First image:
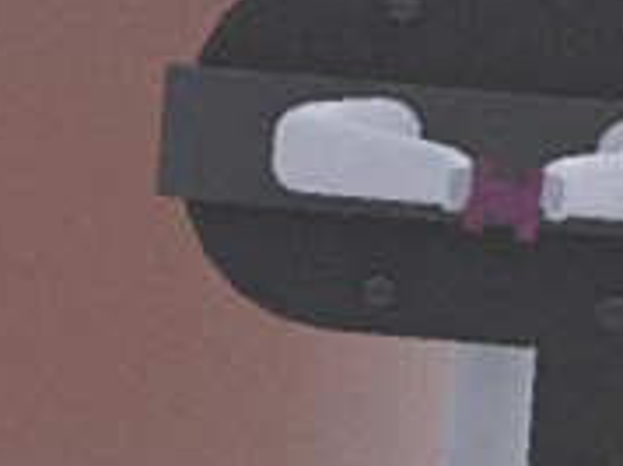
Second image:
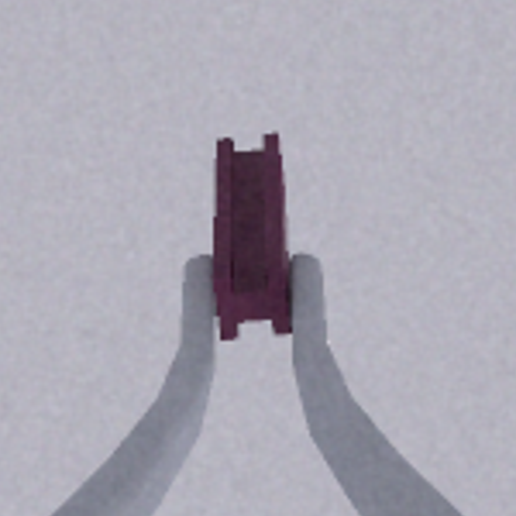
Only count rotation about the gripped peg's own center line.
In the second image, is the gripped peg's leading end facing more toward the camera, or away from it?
Away
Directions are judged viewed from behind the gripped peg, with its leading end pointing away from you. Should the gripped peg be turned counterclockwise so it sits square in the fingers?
No
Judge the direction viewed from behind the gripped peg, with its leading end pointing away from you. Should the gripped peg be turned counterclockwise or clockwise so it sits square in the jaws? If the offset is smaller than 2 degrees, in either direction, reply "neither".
Clockwise
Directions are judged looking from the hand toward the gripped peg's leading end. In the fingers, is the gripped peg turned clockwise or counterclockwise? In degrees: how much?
5.8 degrees counterclockwise
